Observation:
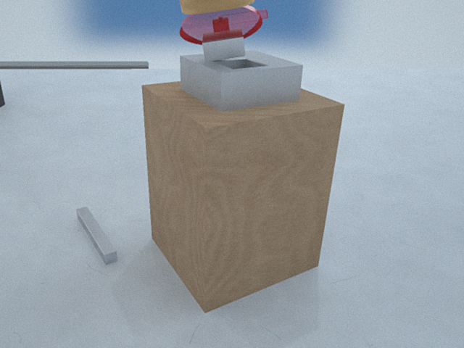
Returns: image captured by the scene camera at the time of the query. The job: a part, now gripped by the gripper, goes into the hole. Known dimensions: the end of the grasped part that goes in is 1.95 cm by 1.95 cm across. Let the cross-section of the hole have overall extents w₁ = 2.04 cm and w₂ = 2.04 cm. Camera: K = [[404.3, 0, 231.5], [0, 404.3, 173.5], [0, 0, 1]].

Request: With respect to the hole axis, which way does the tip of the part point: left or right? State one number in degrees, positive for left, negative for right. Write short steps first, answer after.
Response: Tip at (225, 53)
20 mm back along its center line: (218, 11)
If it were straight, that would be at (226, 10)
The difference has a component of 7.2 px left
At about 2.1 px/mm, that's 7.2 / 2.1 = 3.4 mm
Its top leans asin(3.4 / 20) = 10° that way, so its tip points right
So: -10
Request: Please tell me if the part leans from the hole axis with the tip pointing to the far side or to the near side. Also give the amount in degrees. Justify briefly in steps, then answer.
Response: If it were straight, the part would be seen about 80° from end-on
It's seen about 75° from end-on
Its top leans 80 - 75 = 5° to the near side, so its tip points to the far side
So: Far side, 5°
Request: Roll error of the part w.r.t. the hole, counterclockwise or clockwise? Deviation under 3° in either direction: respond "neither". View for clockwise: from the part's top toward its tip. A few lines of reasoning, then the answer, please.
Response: Across its tip, its midline runs from (206, 56) to (243, 50)
Matched to the hole, that would run from (209, 58) to (240, 48)
So it's rolled about 29° clockwise
So: Clockwise
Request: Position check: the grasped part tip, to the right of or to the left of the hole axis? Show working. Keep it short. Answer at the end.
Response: Tip at (225, 53), hole at (239, 63)
Gap along the axis ≈ 4.2 mm
Pushed straight in, it lands at (224, 62)
Its miss has a component of 14.9 px left
Scale that way ≈ 1.99 px/mm
Offset = 14.9 / 1.99 = 7.5 mm
So: Left
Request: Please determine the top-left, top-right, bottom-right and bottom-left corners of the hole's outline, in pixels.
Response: (212, 60), (245, 58), (268, 65), (232, 68)
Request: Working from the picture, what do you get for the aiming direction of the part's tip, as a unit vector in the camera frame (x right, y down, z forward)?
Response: [0.14, 0.84, 0.53]
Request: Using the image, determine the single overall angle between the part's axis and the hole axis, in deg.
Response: 11°
